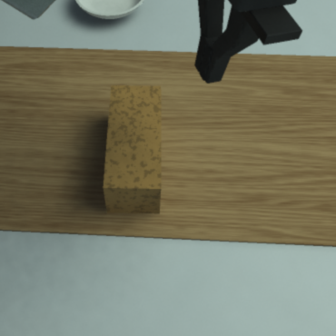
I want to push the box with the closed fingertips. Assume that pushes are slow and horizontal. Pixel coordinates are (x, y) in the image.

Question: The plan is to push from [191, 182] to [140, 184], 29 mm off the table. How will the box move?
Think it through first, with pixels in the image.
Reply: In the image, it goes mostly left.
The center of mass is at [134, 147]. Projected to the push's height, it's at [134, 142].
The push's line passes below the center of mass.
Pushing left, below the center of mass, turns it clockwise.
Answer: It slides, and turns clockwise by about 20° (seen from above).
